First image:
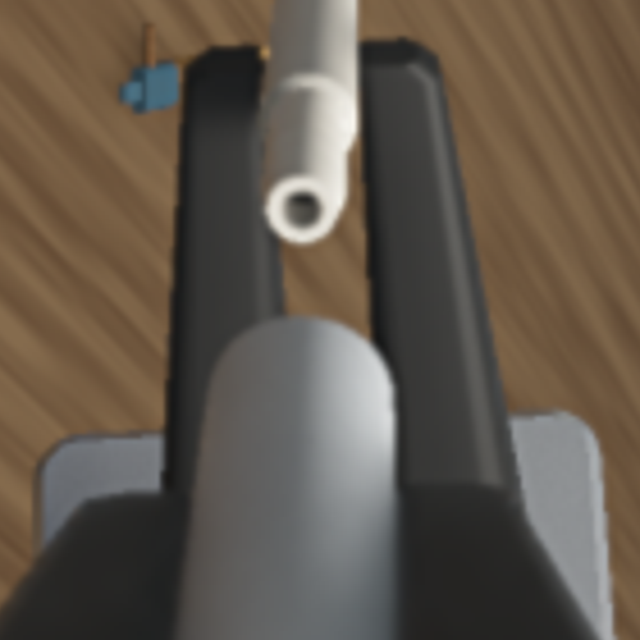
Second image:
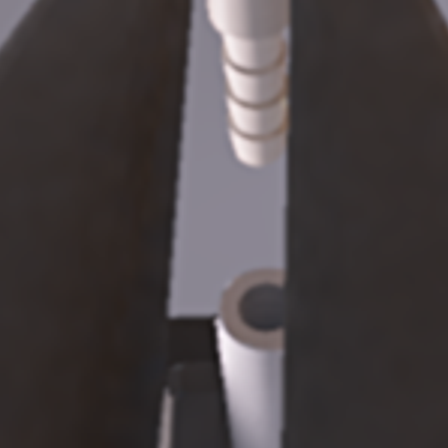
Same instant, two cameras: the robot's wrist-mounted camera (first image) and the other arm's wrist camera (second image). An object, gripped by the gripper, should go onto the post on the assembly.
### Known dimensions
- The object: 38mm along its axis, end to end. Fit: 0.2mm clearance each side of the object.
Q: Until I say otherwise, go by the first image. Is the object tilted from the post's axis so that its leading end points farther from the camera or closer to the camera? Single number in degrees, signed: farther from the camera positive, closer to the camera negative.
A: 0.0

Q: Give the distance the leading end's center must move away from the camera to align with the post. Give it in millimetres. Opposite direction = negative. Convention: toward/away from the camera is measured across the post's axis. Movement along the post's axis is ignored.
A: -2

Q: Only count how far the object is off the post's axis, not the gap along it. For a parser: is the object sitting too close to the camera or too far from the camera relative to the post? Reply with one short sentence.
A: It is too far from the camera.
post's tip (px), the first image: [302, 209]
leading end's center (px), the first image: [300, 399]
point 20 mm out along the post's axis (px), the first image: [294, 330]
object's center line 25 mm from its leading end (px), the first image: [288, 622]
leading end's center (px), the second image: [266, 307]
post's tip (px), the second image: [260, 146]
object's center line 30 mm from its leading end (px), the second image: [275, 439]
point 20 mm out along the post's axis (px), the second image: [268, 266]
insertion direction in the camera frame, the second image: [-0.01, -0.67, -0.74]
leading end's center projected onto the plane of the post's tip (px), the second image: [257, 169]
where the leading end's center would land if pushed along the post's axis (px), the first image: [308, 247]

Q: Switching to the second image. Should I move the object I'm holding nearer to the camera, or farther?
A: I should move it farther.

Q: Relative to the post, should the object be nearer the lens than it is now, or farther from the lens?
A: Farther
